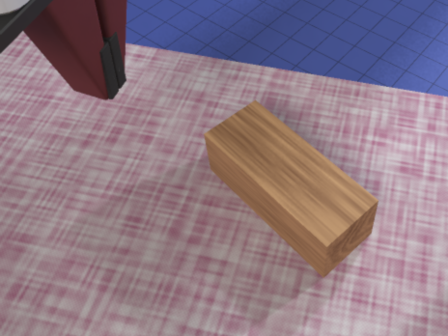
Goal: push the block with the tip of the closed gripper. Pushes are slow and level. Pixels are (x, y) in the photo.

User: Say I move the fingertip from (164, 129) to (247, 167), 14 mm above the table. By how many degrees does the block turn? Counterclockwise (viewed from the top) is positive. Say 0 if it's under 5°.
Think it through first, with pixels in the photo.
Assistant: In the photo, it goes mostly right.
The center of mass is at (287, 183).
The push's line passes through the center of mass.
Pushing right, through the center of mass, slides it with almost no turn.
Answer: 0
